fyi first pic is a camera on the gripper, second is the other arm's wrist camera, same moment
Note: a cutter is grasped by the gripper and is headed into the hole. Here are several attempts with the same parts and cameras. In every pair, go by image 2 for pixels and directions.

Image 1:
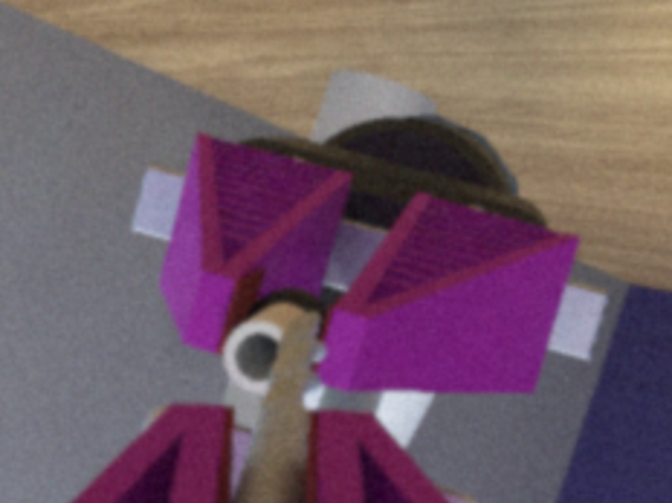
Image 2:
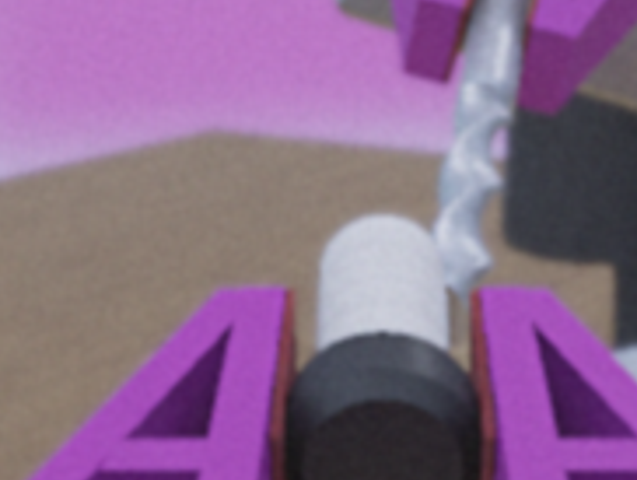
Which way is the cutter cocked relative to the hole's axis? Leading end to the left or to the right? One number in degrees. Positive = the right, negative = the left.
-7
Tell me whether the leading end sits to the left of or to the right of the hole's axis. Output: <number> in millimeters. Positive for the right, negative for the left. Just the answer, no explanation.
4.4
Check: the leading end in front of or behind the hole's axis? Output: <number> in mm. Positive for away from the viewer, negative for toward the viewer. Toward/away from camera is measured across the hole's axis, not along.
4.9
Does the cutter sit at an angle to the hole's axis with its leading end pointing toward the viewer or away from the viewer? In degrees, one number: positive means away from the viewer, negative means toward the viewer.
3
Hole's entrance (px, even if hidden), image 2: (382, 272)

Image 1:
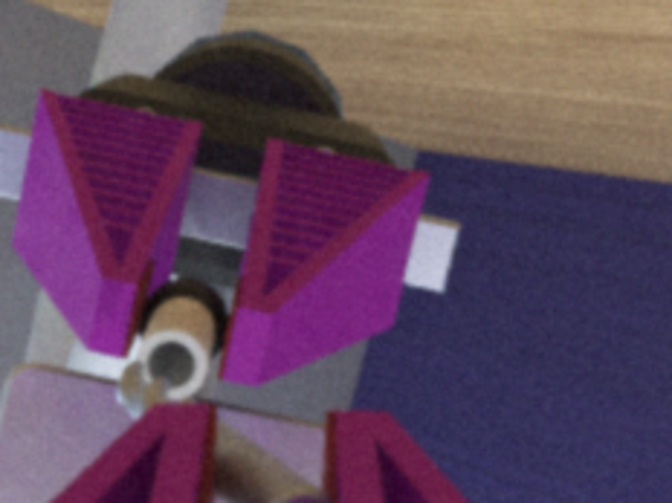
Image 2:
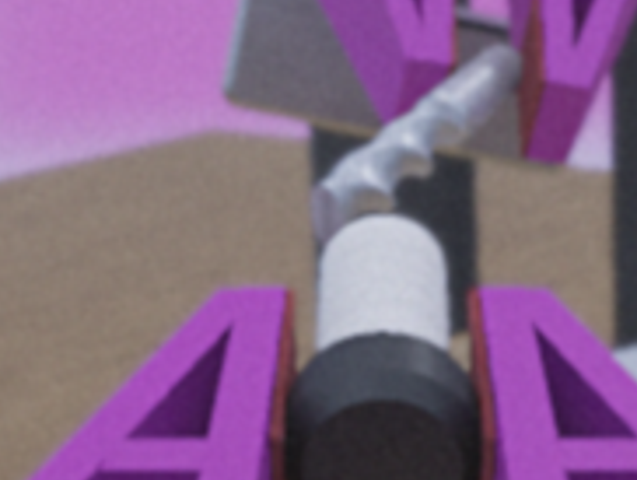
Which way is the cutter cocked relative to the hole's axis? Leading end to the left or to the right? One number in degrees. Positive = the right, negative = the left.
-15
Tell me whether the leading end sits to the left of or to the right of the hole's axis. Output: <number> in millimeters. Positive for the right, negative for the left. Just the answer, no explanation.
-3.8
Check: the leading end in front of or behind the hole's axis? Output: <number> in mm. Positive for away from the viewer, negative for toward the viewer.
-1.1
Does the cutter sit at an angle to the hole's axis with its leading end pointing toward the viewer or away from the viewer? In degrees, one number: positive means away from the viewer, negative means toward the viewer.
-10
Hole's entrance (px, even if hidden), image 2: (382, 272)
